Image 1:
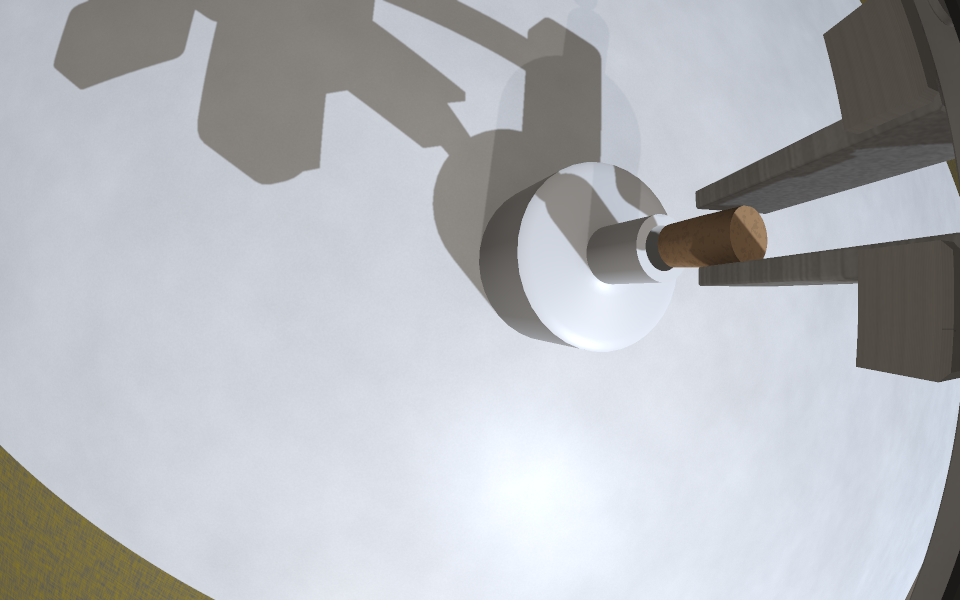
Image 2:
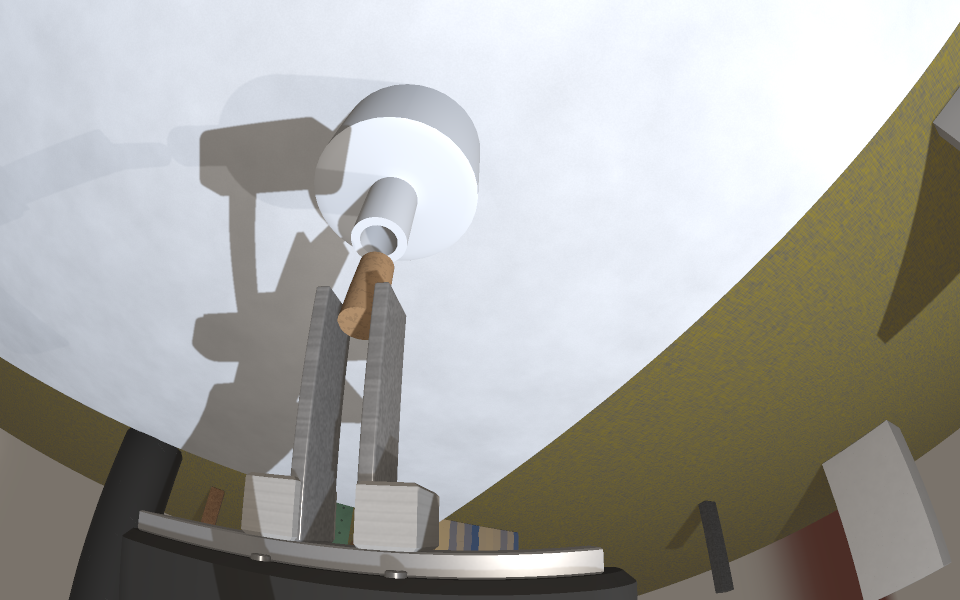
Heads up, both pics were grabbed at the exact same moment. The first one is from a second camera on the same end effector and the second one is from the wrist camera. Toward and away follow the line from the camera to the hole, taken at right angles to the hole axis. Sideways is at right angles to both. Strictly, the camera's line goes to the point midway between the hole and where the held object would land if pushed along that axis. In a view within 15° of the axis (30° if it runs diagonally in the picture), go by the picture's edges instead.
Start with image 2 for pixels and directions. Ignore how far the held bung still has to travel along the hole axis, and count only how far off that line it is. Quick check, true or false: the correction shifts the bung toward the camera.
True
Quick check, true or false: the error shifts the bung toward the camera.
False
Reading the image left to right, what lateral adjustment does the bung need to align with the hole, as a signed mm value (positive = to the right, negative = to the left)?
-1.9 mm
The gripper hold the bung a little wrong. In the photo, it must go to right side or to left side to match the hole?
Left side
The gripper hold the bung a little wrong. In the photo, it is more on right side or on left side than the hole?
Right side
